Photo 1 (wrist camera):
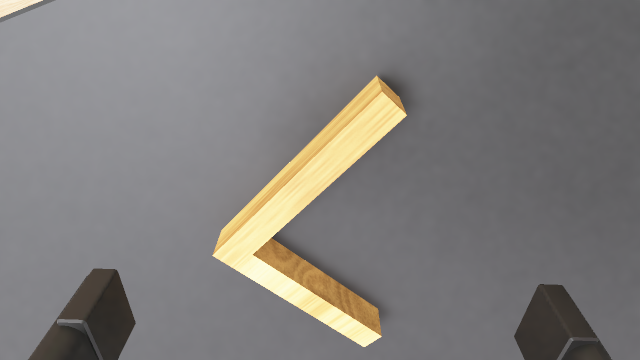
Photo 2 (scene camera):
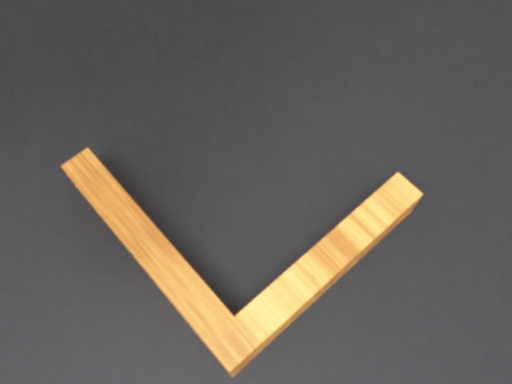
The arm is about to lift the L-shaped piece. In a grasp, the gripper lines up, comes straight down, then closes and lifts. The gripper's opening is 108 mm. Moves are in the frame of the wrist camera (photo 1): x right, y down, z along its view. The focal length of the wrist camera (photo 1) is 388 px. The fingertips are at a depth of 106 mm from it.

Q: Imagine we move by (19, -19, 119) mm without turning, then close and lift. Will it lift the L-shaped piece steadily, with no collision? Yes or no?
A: No

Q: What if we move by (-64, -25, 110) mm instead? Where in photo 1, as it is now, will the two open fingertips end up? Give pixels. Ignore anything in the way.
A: (110, 192) and (304, 199)

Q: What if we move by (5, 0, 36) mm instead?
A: (189, 267) and (484, 277)

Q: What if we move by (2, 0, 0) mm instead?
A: (135, 298) and (532, 312)

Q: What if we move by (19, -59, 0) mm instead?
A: (196, 78) and (593, 92)
